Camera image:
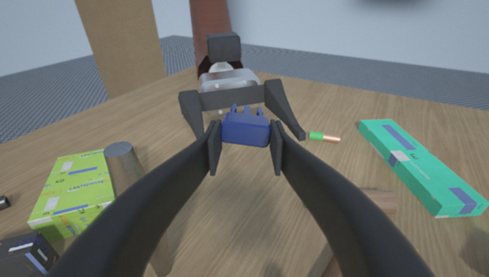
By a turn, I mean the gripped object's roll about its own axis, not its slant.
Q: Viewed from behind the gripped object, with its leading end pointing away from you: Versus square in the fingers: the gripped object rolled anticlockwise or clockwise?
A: clockwise

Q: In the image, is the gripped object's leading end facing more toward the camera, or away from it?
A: away

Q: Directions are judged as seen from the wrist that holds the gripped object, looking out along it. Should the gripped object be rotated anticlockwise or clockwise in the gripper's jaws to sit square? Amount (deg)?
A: anticlockwise, 8 degrees

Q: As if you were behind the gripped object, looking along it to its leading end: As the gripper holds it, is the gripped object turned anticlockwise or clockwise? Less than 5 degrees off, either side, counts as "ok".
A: clockwise
